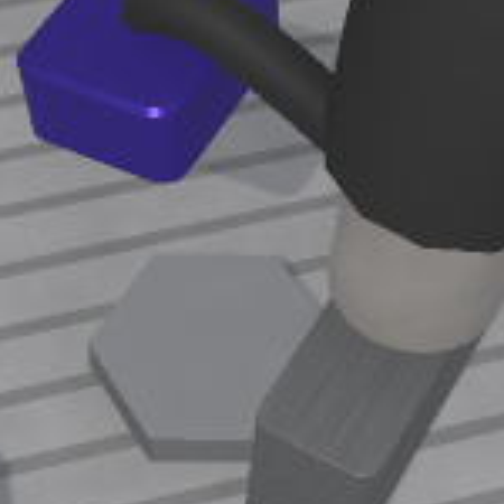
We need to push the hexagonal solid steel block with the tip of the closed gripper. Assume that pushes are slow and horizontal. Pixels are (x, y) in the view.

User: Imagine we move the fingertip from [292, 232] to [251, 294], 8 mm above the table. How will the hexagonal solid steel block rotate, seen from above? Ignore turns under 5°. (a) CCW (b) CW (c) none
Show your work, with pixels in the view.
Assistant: In the view, it goes mostly down.
The center of mass is at [214, 356].
The push's line passes through the center of mass.
Pushing down, through the center of mass, slides it with almost no turn.
Answer: c
